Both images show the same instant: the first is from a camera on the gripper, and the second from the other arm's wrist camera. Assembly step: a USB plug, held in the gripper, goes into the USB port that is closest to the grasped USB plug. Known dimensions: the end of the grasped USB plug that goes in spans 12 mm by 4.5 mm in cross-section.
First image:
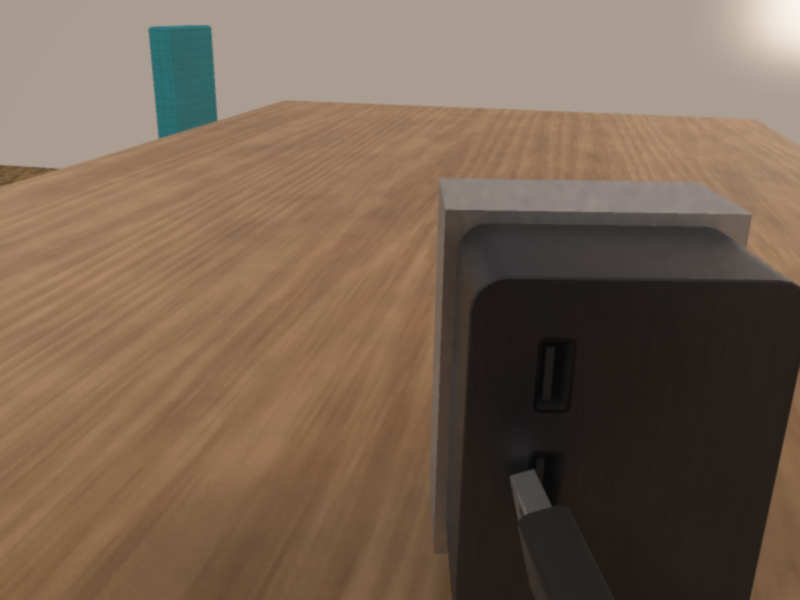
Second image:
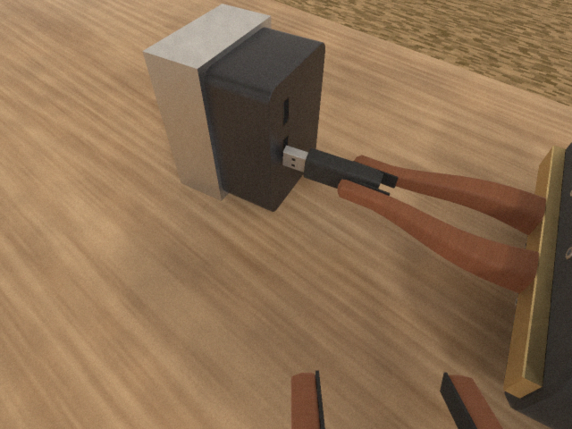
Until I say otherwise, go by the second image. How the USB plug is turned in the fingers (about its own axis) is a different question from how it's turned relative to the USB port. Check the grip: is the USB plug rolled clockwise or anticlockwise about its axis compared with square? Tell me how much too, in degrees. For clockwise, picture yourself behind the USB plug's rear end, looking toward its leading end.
anticlockwise, 13°
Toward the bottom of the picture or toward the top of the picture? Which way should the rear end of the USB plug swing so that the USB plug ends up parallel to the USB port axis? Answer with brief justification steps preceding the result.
Leading end at (284, 155)
30 mm back along its center line: (341, 174)
If it were straight, that would be at (339, 176)
The difference has a component of 2.4 px toward the top of the picture
At about 2.1 px/mm, that's 2.4 / 2.1 = 1.1 mm
Its rear end leans asin(1.1 / 30) = 2° that way, so its leading end points toward the bottom of the picture
Answer: down
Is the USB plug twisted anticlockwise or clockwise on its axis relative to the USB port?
anticlockwise
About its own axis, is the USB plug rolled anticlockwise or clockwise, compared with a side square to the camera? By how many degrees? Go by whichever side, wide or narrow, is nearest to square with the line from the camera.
clockwise, 32°
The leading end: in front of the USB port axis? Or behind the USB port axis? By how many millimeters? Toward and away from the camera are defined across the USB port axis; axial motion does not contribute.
in front, 1.1 mm
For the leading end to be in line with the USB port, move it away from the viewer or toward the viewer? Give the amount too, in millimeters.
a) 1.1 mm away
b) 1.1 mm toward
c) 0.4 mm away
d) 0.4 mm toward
a
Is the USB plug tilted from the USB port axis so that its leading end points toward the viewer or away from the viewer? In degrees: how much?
toward, 10°
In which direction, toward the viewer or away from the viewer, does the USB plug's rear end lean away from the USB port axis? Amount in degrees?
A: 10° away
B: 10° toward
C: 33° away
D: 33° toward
A
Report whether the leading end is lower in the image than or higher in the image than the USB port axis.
lower
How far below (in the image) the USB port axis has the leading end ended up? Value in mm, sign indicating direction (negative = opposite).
3.5
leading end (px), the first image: (526, 497)
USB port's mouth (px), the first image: (544, 485)
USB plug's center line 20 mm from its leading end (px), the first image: (564, 584)
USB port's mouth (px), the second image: (285, 148)
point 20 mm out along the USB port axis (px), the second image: (321, 161)
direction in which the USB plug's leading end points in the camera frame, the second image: [-0.93, -0.33, 0.13]
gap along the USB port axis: 1.2 mm
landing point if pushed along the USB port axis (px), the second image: (282, 154)
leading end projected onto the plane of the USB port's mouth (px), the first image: (525, 493)
